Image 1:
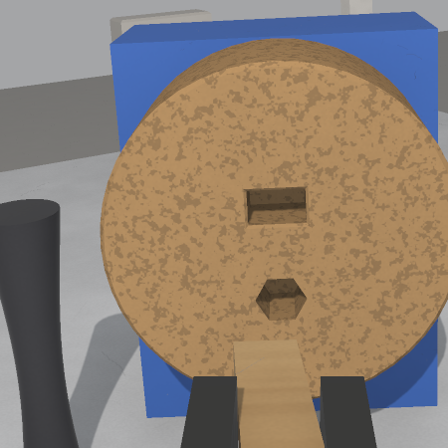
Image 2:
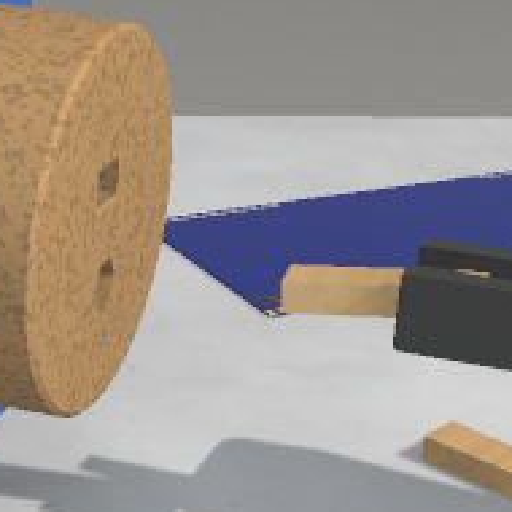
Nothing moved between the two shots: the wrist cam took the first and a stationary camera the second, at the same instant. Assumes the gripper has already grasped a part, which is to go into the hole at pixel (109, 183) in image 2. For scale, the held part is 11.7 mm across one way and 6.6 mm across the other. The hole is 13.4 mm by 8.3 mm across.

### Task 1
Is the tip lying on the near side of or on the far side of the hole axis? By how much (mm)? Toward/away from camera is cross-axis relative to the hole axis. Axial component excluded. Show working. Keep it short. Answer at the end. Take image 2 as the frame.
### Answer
Image 2: tip at (286, 288), hole at (109, 183)
Image 1: tip at (265, 357), hole at (276, 207)
Let g be the gap along the axis, d the offset away from image 2's camera, and s the offset downward in image 2
s ≈ 15.3 mm
In image 2 it looks 39.1 mm out along the axis: 0.95 g + 0.32 d - 0.01 s = 39.1
In image 1 it looks -1.9 mm across the axis (right is positive): 0.95 d - 0.31 s = -1.9
Solving: g = 40.3 mm, d = 3.0 mm
=> Far side, 3.0 mm
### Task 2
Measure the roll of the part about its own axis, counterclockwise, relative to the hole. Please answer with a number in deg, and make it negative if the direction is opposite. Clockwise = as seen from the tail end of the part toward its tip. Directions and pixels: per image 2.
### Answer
-3
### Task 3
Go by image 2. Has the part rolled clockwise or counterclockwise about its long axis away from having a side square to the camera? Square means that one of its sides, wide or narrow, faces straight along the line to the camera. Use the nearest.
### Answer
Counterclockwise
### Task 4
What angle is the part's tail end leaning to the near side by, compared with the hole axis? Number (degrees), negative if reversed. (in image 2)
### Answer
-2
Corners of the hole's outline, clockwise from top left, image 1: (246, 191), (305, 189), (306, 223), (248, 226)
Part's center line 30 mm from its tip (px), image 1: (277, 435)
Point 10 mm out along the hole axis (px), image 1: (276, 223)
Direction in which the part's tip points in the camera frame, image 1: [-0.08, -0.16, 0.98]
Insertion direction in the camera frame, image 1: [0.00, -0.26, 0.96]
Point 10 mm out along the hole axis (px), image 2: (155, 191)
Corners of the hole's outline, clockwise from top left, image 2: (99, 174), (122, 156), (120, 192), (97, 212)
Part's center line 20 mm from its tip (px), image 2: (383, 292)
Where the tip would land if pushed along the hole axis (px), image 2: (101, 256)
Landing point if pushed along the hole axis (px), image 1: (267, 271)
